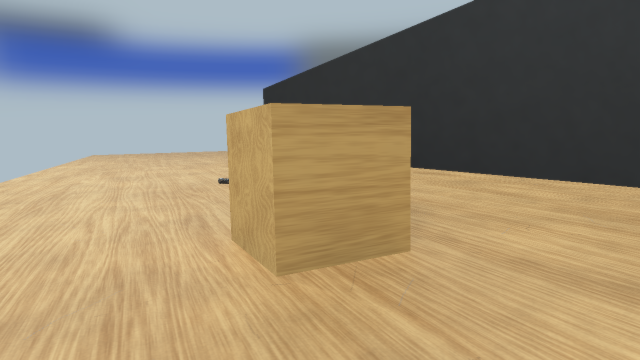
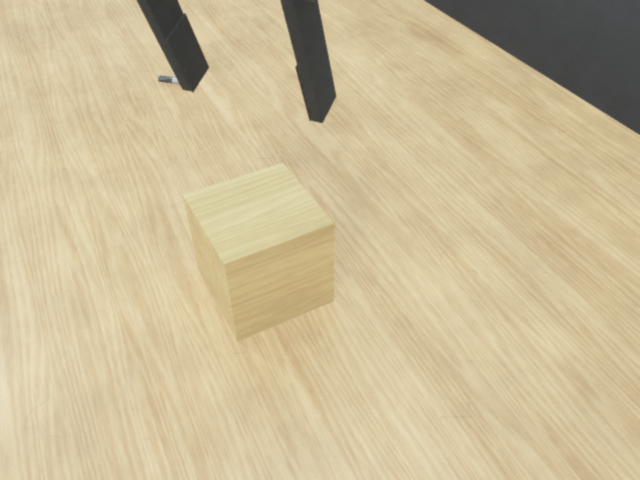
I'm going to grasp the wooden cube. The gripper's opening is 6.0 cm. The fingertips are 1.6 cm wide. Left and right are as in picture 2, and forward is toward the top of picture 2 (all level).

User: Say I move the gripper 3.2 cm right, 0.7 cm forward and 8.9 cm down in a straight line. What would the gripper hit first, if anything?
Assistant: The wooden cube
